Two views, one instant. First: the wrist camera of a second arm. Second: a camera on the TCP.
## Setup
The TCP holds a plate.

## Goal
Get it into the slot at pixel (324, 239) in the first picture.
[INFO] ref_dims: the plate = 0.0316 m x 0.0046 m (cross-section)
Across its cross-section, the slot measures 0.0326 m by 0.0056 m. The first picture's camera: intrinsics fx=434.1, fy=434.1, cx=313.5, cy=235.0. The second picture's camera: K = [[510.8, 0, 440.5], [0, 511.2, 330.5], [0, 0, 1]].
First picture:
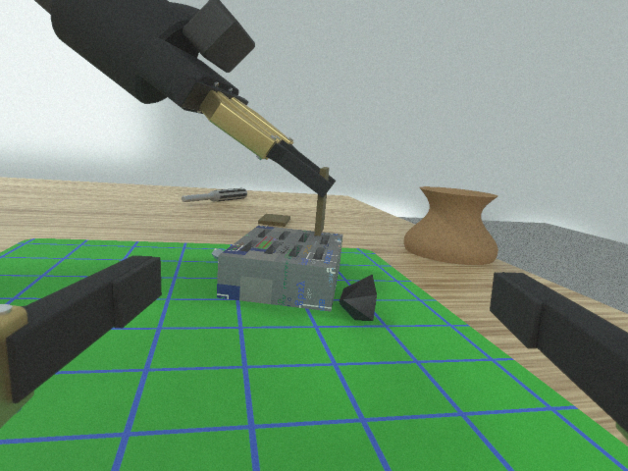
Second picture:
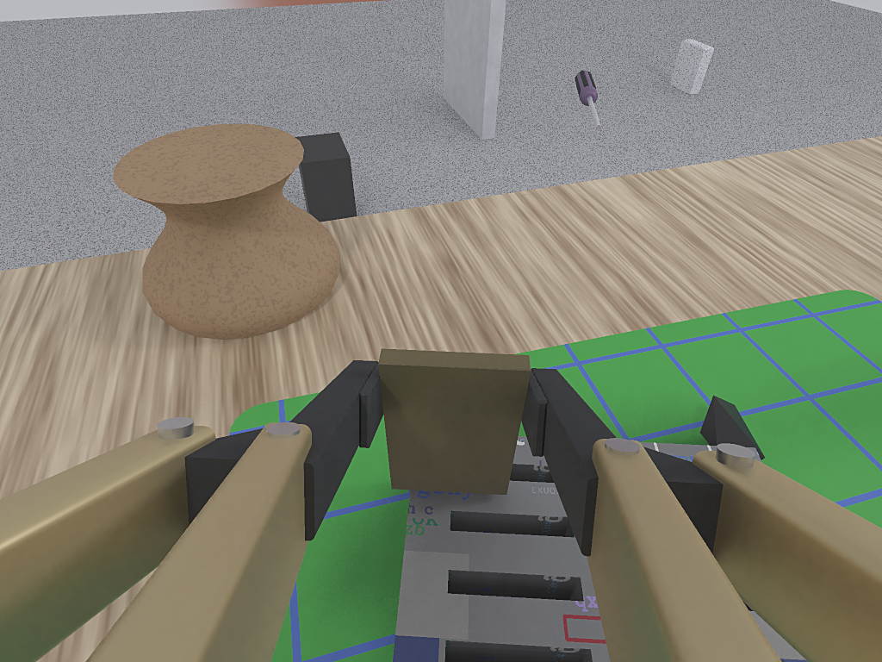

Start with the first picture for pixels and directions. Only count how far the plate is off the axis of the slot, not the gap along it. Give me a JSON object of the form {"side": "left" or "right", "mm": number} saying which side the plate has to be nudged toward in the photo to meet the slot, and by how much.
{"side": "right", "mm": 5}
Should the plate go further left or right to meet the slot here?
right
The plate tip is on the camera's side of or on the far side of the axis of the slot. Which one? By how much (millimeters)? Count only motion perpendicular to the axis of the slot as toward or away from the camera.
17 mm to the far side
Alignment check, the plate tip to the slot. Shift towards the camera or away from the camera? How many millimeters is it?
17 mm towards
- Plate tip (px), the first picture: [319, 232]
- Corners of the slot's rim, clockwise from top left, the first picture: [323, 235], [330, 235], [326, 244], [319, 243]
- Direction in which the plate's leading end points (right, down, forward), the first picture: [-0.08, 0.97, 0.21]
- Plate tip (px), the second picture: [449, 484]
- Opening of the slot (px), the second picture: [508, 471]
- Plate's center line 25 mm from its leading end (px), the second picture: [451, 431]
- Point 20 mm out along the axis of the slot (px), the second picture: [516, 430]
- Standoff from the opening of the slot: 2 mm
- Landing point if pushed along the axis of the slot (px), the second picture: [449, 488]
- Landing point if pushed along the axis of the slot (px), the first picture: [318, 234]
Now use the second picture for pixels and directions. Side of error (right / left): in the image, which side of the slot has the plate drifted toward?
Left
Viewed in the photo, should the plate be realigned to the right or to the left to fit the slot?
Right
